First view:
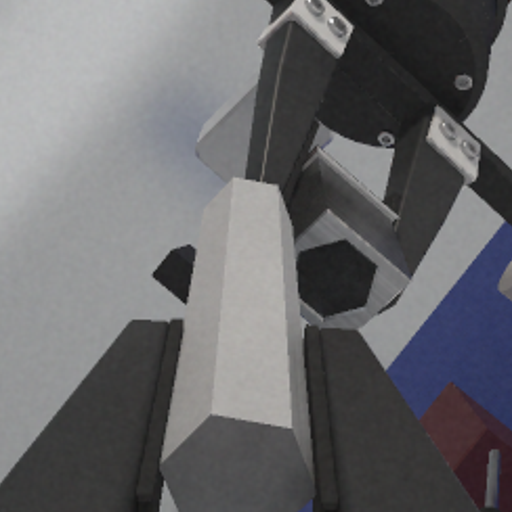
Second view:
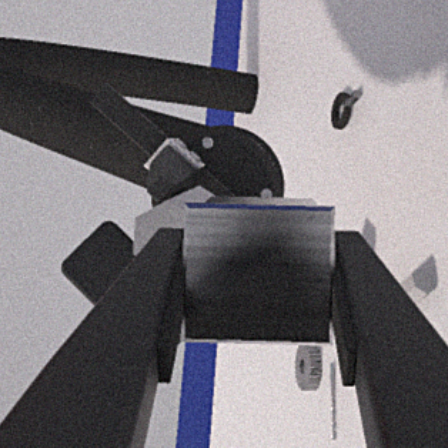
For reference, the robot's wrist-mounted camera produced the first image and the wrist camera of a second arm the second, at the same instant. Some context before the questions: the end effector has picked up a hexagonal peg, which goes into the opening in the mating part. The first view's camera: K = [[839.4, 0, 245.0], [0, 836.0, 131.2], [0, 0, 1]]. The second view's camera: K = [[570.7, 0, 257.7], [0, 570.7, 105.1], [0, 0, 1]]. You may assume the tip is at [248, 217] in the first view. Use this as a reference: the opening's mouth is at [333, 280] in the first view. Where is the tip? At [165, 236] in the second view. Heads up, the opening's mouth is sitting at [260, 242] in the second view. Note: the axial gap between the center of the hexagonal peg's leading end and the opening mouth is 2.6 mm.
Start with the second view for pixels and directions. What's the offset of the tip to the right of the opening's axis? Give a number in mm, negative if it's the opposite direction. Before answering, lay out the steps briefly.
Tip at [165, 236], opening at [260, 242]
Gap along the axis ≈ 2.6 mm
Pushed straight in, it lands at [163, 238]
Its miss has a component of 97.5 px to the left
Scale that way ≈ 4.54 px/mm
Offset = 97.5 / 4.54 = 21.5 mm
So: -21.5

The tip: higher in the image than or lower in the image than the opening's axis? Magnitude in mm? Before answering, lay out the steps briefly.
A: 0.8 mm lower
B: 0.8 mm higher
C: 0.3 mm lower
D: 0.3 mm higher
Tip at [165, 236], opening at [260, 242]
Gap along the axis ≈ 2.6 mm
Pushed straight in, it lands at [163, 238]
Its miss has a component of 3.5 px toward the top of the picture
Scale that way ≈ 4.62 px/mm
Offset = 3.5 / 4.62 = 0.8 mm
So: B

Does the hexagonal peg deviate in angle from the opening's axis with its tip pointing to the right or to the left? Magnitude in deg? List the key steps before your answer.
Tip at [165, 236]
30 mm back along its center line: [183, 222]
If it were straight, that would be at [185, 219]
The difference has a component of 1.9 px to the left
At about 3.6 px/mm, that's 1.9 / 3.6 = 0.5 mm
Its rear end leans asin(0.5 / 30) = 1° that way, so its tip points to the right
So: right, 1°

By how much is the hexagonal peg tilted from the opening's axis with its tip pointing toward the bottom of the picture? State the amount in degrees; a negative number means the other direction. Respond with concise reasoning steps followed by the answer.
Tip at [165, 236]
30 mm back along its center line: [183, 222]
If it were straight, that would be at [185, 219]
The difference has a component of 2.6 px toward the bottom of the picture
At about 3.65 px/mm, that's 2.6 / 3.65 = 0.7 mm
Its rear end leans asin(0.7 / 30) = 1° that way, so its tip points toward the top of the picture
So: -1
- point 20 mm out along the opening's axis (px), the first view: [343, 338]
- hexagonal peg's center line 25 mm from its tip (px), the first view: [245, 279]
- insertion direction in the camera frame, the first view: [0.02, -0.31, 0.95]
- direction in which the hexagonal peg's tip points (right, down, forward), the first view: [0.02, -0.28, 0.96]
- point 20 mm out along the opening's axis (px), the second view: [262, 229]
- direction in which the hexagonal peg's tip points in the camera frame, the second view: [0.00, -0.09, -1.00]
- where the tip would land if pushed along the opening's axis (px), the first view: [248, 211]

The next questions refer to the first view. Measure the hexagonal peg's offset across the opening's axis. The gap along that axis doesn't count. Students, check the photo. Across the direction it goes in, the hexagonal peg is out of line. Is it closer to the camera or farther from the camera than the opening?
Closer
